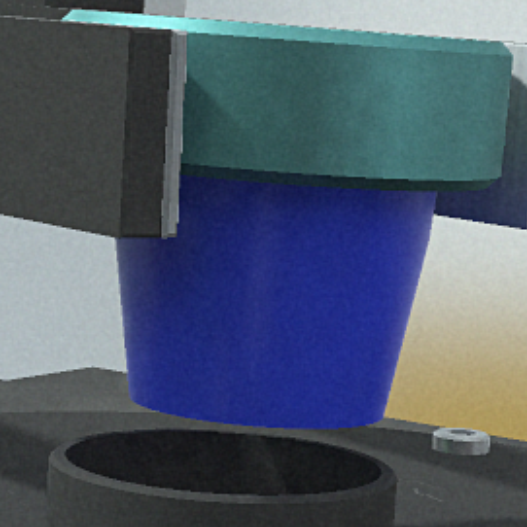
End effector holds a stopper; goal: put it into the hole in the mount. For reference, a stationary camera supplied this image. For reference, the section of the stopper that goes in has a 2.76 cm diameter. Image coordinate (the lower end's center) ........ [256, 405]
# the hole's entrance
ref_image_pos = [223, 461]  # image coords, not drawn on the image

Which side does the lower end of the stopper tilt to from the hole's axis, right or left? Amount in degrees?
Left, 1 deg

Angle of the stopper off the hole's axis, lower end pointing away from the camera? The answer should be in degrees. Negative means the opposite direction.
-1

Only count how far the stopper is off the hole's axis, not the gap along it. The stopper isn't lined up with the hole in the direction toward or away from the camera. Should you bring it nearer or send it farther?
Nearer

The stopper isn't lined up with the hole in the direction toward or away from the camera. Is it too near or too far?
Too far
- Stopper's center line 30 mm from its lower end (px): [284, 59]
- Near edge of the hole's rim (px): [220, 493]
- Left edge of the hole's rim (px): [65, 451]
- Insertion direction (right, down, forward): [-0.06, 0.97, 0.24]
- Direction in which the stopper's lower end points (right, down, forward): [-0.07, 0.97, 0.23]
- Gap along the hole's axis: 4.6 mm
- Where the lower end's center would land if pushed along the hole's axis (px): [253, 456]
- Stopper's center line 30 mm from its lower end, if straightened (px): [278, 58]
